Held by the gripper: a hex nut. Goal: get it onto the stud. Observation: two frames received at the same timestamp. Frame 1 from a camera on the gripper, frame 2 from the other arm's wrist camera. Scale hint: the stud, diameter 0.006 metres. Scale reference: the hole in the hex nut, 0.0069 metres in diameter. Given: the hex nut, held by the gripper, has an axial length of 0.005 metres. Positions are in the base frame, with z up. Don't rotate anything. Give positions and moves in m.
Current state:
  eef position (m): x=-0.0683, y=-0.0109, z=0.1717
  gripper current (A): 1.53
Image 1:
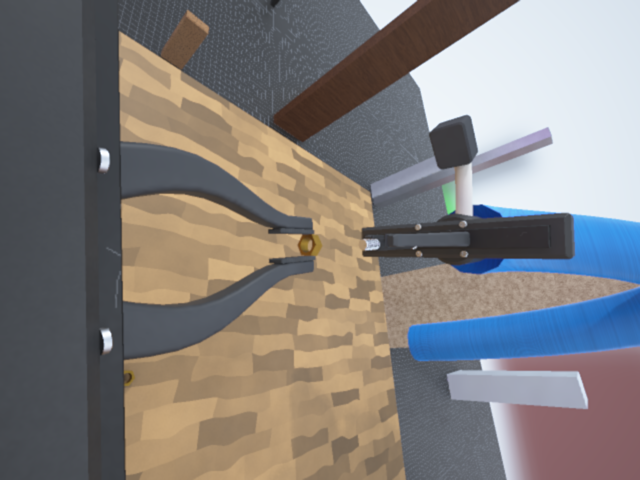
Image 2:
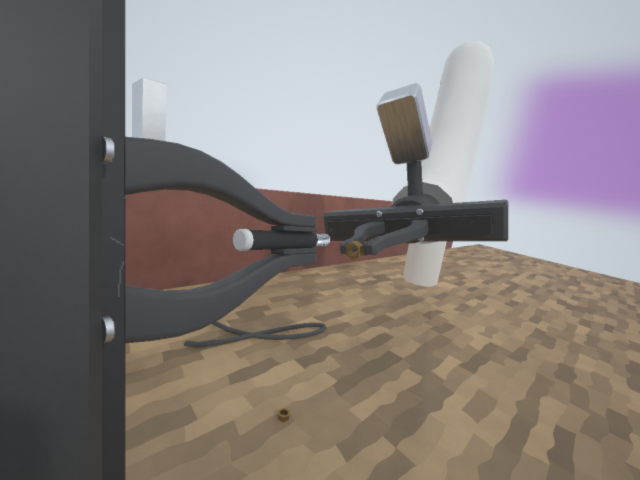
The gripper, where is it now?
x=-0.0683, y=-0.0109, z=0.1717

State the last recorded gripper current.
1.53 A
